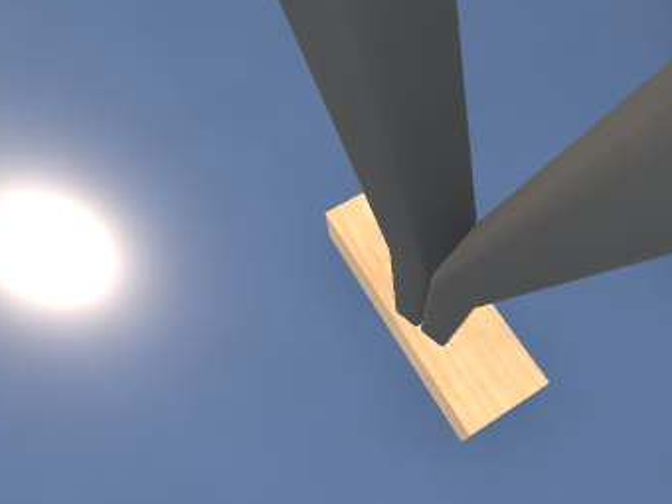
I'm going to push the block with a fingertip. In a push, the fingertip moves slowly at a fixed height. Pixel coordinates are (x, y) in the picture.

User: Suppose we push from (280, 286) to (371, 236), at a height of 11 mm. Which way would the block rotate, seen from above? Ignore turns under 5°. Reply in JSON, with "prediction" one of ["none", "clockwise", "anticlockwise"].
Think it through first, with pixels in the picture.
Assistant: In the picture, it goes mostly right.
The center of mass is at (428, 302).
The push's line passes above the center of mass.
Pushing right, above the center of mass, turns it clockwise.
Answer: {"prediction": "clockwise"}
